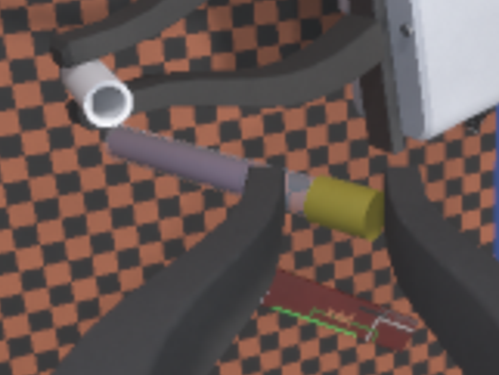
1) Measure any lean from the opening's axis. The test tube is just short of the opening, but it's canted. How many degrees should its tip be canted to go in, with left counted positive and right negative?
-32°
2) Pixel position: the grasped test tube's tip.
(115, 141)
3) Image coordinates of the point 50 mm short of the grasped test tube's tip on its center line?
(282, 189)
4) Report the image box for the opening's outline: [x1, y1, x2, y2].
[91, 87, 125, 120]
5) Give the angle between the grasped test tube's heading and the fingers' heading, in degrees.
58 degrees
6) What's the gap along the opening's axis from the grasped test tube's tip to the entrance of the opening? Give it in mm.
25.6 mm
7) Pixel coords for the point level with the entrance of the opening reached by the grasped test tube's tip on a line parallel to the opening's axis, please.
(92, 111)
